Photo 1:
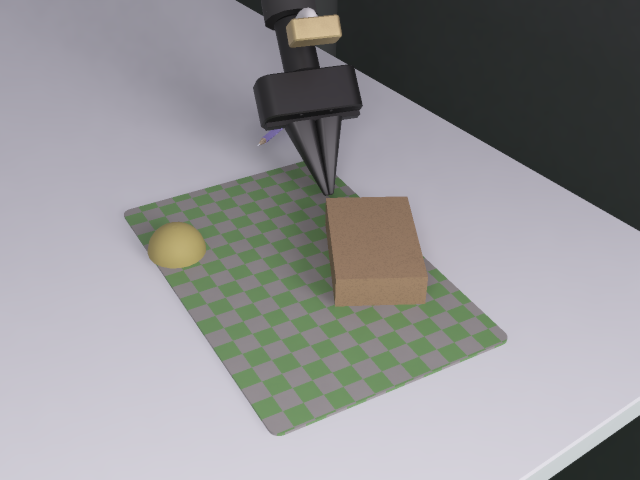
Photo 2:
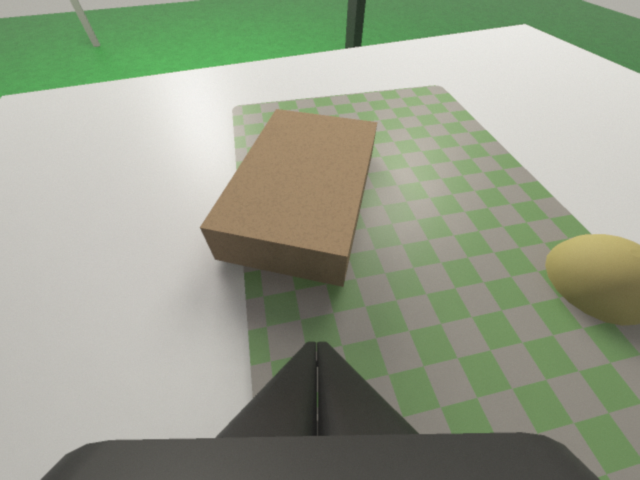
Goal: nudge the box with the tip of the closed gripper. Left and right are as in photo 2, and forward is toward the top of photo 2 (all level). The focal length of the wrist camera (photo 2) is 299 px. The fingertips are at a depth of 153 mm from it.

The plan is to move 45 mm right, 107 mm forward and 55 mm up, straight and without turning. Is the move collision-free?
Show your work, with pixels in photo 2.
Path of the gripper's tip: (316, 344) to (393, 130)
Height above the table: 9 mm to 64 mm
After 45 mm, a finger hits the box at (347, 260).
Answer: No.

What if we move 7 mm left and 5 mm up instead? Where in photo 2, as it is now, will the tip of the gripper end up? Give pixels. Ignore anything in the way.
(302, 341)

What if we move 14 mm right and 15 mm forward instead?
(342, 317)

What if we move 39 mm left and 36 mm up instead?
(222, 314)
